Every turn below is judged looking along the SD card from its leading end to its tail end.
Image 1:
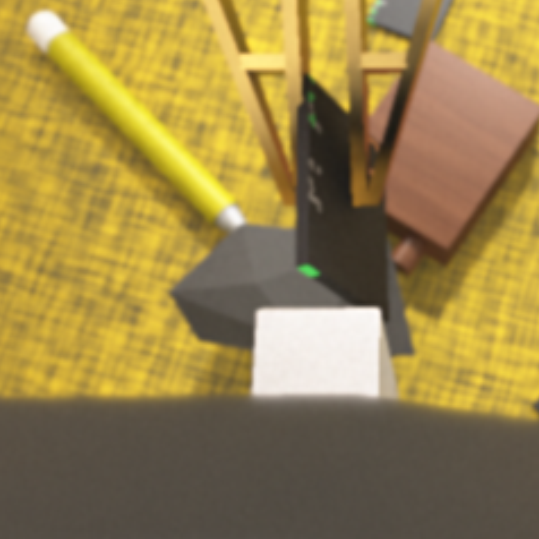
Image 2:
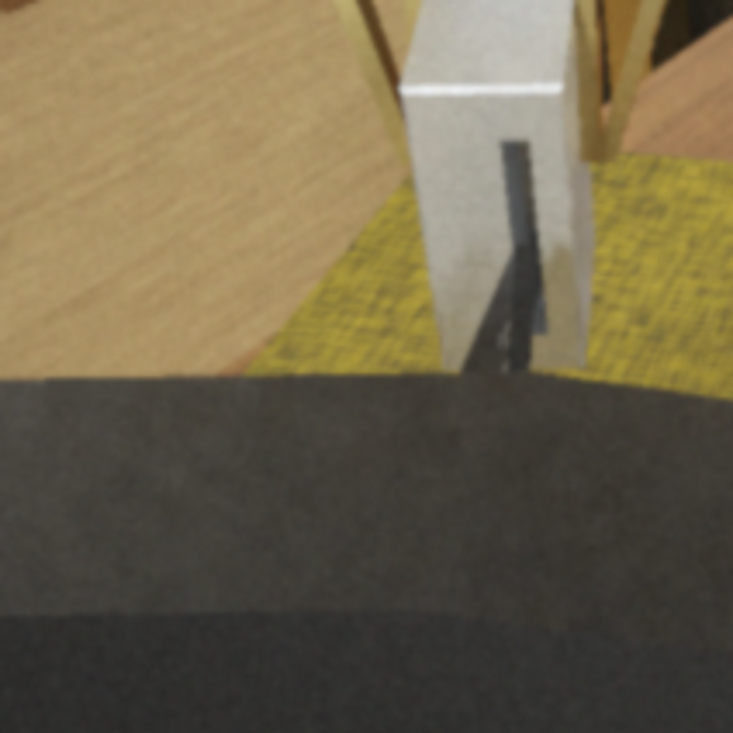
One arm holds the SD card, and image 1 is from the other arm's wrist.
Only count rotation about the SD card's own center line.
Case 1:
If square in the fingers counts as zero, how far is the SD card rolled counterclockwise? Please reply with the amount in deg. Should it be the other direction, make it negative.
24
